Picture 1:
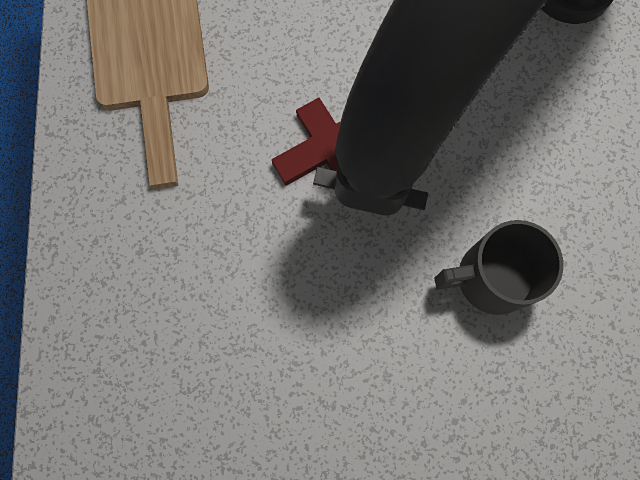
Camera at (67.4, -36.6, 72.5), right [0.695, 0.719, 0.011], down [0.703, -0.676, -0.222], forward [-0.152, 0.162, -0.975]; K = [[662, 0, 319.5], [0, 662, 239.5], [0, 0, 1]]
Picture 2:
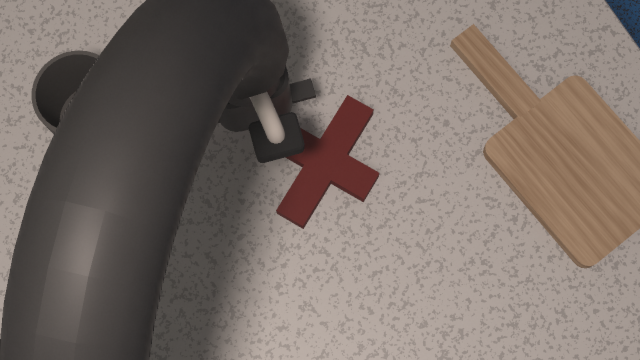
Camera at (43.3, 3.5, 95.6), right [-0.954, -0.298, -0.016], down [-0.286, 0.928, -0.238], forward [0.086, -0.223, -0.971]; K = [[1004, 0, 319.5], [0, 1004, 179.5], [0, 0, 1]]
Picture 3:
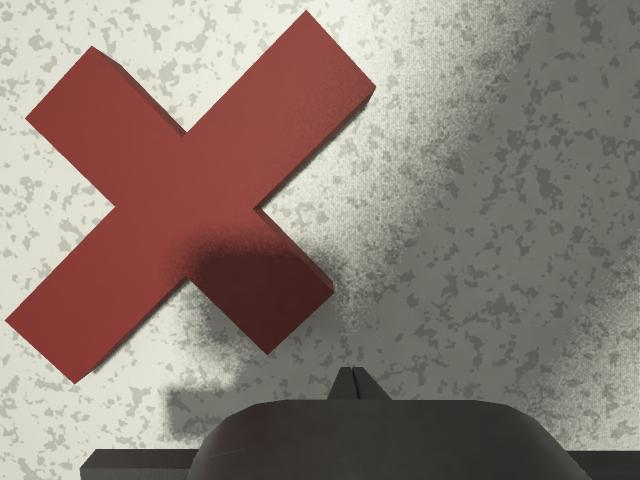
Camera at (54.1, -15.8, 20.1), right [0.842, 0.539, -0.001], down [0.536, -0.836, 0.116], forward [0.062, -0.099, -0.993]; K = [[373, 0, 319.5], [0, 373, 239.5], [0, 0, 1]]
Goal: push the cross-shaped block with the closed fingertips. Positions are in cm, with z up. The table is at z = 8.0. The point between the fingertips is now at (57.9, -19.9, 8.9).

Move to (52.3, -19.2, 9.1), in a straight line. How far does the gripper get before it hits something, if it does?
About 1.9 cm

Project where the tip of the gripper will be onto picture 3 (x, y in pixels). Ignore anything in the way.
(209, 258)
